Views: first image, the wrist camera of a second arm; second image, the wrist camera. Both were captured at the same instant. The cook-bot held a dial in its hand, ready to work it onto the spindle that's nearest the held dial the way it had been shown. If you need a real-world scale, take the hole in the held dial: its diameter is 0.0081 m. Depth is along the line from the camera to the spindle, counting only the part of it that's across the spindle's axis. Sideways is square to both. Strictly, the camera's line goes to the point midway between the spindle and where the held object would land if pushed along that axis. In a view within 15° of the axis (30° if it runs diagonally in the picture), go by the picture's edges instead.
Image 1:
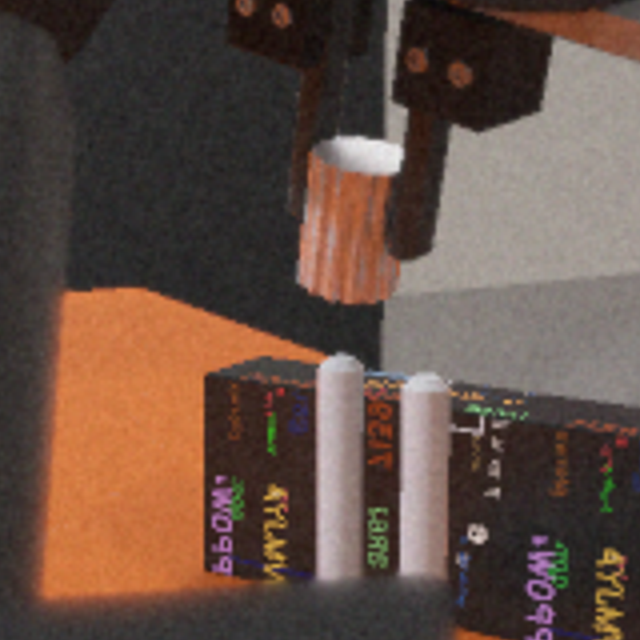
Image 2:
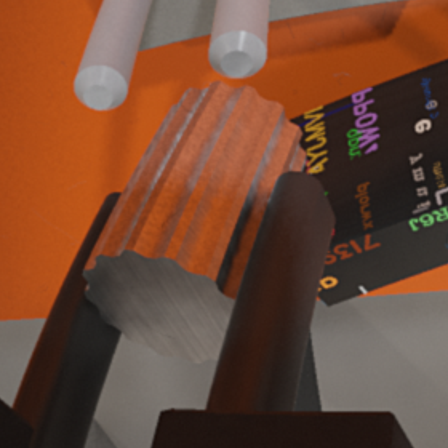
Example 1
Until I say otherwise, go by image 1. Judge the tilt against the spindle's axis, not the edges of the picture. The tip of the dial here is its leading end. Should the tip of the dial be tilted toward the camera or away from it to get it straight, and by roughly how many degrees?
Toward the camera, 16°
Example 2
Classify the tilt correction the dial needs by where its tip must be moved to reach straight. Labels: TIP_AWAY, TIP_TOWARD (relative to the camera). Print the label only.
TIP_TOWARD
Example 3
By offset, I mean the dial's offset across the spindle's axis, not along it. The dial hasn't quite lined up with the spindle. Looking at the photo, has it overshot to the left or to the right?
It has overshot to the right.
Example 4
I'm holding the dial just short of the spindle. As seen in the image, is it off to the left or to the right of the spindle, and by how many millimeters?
To the right, 1 mm
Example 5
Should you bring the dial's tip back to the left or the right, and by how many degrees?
The right, 6°
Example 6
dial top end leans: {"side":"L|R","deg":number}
{"side":"R","deg":6}
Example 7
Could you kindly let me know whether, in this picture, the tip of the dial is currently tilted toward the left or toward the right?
The tip is tilted toward the left.
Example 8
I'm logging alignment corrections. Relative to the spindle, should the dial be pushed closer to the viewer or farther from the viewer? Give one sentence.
It should be pushed closer to the viewer.
